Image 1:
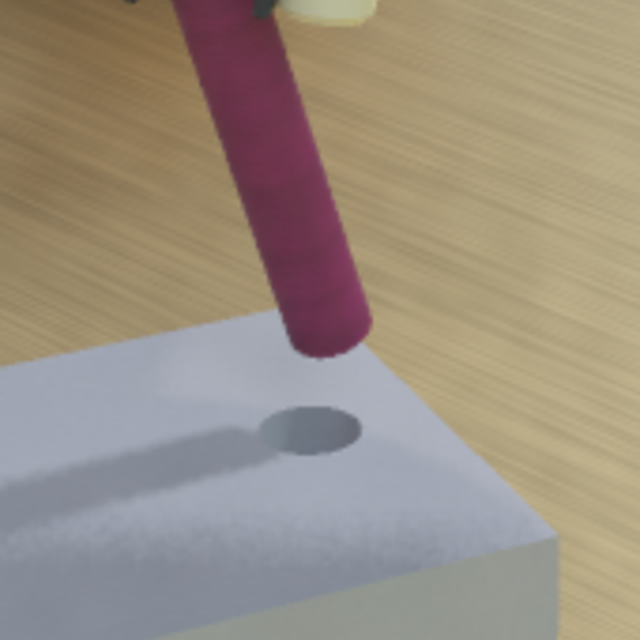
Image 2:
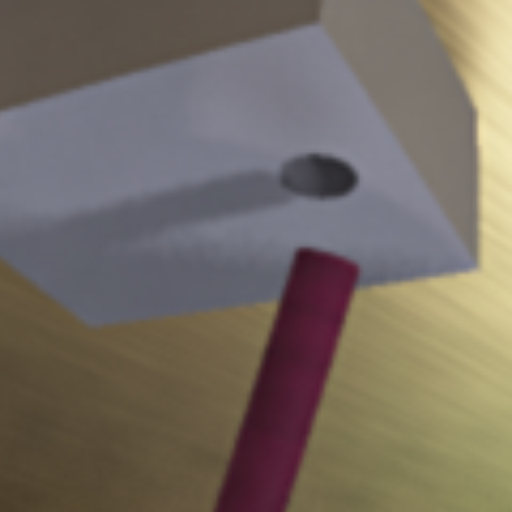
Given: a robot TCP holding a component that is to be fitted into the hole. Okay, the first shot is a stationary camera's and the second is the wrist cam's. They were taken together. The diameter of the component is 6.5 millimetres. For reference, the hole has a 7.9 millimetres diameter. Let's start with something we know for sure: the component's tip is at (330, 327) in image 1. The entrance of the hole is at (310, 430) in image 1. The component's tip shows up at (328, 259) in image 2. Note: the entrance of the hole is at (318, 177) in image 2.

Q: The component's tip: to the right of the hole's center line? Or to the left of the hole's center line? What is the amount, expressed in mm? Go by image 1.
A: right, 1.6 mm
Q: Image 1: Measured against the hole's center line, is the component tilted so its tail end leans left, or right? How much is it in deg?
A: left, 13°
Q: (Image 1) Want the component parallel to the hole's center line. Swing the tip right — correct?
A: no
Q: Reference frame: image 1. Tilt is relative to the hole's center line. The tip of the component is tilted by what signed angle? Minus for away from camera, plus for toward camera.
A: -17°
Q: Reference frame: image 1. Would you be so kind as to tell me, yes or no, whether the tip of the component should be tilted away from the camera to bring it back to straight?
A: No
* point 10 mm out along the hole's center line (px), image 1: (308, 312)
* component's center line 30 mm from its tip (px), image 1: (228, 25)
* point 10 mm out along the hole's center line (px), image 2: (310, 265)
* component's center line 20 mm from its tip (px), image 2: (265, 461)
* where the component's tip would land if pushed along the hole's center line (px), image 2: (334, 181)
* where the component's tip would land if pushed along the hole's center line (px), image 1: (332, 432)
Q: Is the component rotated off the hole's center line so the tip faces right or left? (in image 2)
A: right
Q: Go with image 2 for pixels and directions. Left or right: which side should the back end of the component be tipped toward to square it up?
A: Right
